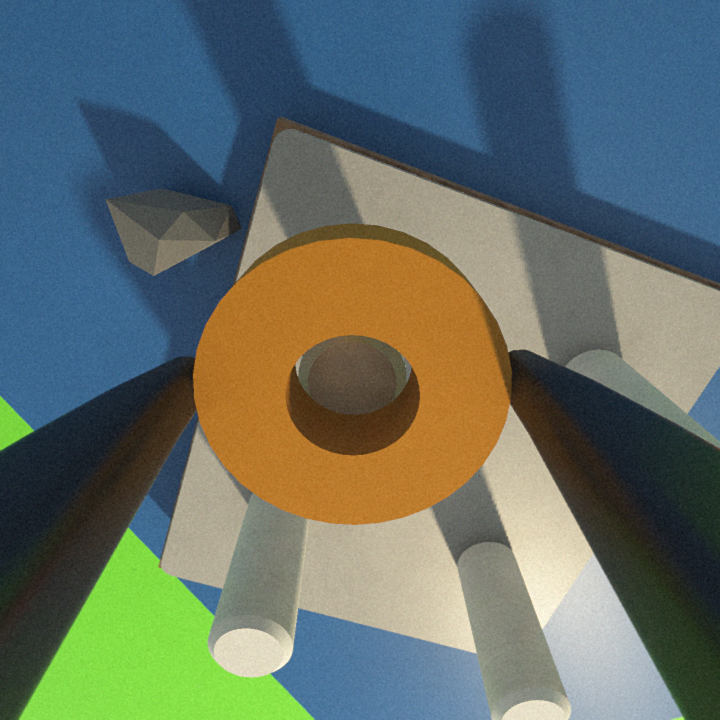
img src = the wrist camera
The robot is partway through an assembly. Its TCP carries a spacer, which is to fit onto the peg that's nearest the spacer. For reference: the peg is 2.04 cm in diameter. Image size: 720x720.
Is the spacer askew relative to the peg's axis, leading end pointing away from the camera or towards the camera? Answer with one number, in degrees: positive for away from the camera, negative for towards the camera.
0

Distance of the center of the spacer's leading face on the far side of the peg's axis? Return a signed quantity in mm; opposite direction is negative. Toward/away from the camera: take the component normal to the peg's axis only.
-4.7

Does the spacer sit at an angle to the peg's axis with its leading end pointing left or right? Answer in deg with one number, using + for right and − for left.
0

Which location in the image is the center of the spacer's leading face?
(353, 363)

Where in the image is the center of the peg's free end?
(352, 383)

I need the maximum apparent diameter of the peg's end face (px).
89 px

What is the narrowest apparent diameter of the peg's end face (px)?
80 px

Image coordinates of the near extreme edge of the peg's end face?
(353, 342)

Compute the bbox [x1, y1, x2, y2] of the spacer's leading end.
[216, 223, 491, 477]

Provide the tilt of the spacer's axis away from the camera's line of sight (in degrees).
23°

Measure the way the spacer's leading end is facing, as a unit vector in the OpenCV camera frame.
[0.00, -0.39, 0.92]

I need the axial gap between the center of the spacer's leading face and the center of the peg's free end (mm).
1.3 mm

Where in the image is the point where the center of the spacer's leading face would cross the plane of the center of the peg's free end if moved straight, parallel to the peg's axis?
(353, 360)
